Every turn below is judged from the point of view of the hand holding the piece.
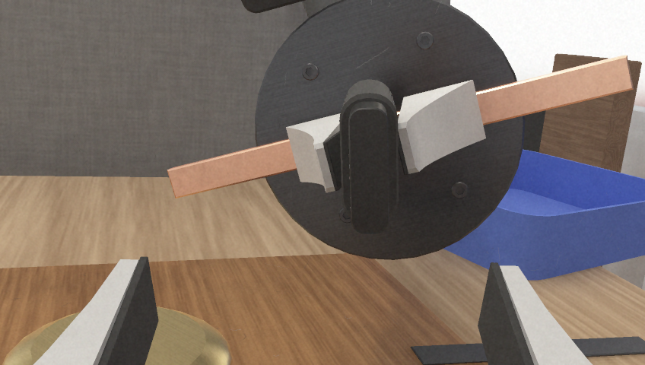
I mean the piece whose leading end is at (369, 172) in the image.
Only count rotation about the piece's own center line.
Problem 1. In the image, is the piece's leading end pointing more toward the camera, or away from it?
Toward
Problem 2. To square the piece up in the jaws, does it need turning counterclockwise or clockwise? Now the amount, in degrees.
Clockwise, 13 degrees
